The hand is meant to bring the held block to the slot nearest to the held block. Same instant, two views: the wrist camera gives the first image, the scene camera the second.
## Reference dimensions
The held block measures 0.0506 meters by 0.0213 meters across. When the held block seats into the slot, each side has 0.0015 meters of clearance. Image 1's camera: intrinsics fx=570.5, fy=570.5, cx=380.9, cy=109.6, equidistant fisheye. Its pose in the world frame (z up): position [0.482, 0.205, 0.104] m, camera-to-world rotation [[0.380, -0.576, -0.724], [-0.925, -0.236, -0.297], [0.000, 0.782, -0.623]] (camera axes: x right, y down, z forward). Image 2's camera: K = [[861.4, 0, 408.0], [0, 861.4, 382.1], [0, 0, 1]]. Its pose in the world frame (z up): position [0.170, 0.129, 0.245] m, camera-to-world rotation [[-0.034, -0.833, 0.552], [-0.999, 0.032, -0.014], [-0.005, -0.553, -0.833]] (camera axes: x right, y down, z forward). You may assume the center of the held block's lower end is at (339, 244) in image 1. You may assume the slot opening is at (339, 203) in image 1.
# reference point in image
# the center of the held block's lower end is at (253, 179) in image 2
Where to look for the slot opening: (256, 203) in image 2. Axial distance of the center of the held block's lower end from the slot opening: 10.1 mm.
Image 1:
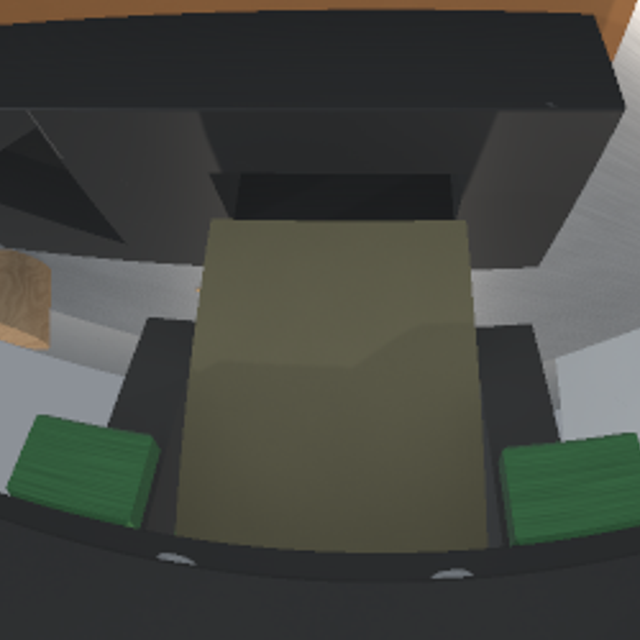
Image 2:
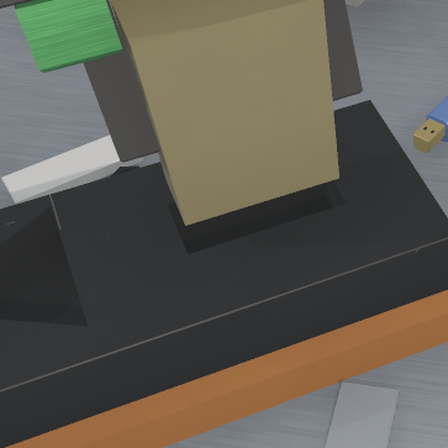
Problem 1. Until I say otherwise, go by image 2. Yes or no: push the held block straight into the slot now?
Yes. It's lined up and straight, so slide it straight in.
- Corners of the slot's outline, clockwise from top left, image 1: (208, 172), (467, 173), (454, 227), (232, 225)
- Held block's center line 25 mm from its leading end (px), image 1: (336, 359)
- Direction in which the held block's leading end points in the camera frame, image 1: [-0.01, -0.78, 0.63]
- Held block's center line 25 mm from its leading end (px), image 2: (240, 115)
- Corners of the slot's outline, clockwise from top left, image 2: (167, 204), (319, 157), (346, 203), (187, 254)
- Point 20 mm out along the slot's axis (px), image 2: (246, 156)
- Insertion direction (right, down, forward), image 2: [0.01, 0.55, 0.83]
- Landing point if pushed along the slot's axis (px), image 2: (258, 202)
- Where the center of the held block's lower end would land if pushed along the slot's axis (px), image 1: (341, 202)
